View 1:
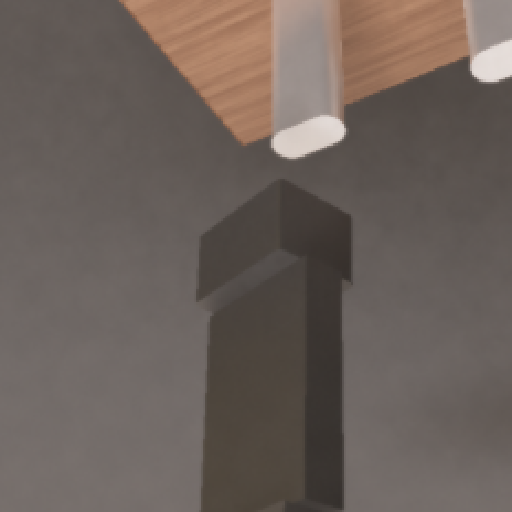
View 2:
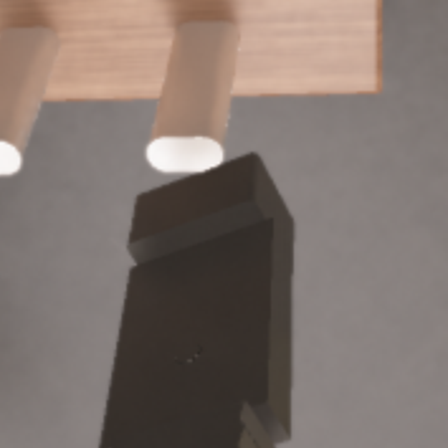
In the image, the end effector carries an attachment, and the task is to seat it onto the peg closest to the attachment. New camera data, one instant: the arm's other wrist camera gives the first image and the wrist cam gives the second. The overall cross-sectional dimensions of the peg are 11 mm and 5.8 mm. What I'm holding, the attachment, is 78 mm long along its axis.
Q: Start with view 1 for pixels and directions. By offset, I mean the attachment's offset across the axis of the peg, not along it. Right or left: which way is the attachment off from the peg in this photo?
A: It's off to the left.

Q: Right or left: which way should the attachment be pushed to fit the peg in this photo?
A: It should be pushed to the right.

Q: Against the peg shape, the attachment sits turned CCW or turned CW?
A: CCW

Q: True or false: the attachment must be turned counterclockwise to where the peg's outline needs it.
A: False

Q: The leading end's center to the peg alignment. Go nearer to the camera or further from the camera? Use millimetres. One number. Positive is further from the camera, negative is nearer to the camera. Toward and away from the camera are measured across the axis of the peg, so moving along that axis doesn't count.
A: -3

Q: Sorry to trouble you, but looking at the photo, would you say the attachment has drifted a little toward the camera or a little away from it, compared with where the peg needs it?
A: away

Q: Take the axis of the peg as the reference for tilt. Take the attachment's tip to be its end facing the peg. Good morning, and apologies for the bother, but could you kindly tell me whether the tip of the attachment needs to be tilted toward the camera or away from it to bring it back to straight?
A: Away

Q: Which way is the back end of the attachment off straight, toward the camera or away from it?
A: Away from the camera, by 3°.
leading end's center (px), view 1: (274, 226)
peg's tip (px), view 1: (308, 137)
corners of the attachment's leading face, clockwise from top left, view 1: (197, 236), (280, 175), (354, 215), (269, 270)
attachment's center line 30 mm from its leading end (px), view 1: (270, 423)
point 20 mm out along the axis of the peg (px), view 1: (310, 251)
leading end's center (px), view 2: (215, 209)
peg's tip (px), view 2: (185, 154)
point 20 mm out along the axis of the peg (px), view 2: (168, 242)
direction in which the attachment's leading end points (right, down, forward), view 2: [0.05, -0.66, 0.75]
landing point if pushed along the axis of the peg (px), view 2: (224, 151)
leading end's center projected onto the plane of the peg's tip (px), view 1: (274, 152)
